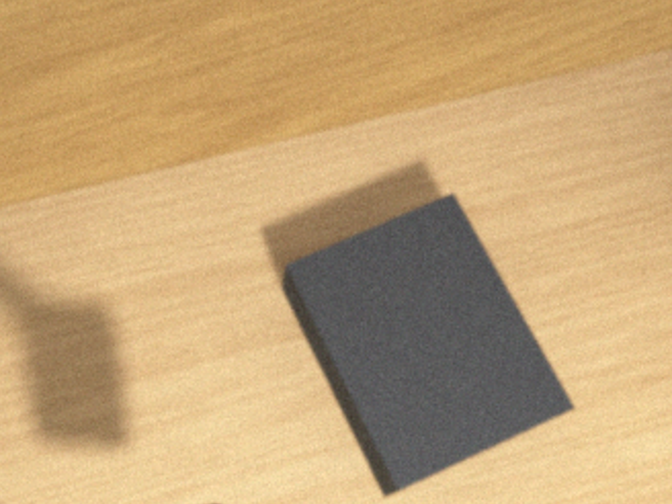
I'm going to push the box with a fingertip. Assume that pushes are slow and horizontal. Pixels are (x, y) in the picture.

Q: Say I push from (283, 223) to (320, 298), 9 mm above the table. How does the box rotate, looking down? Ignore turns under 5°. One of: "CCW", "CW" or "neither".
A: CCW
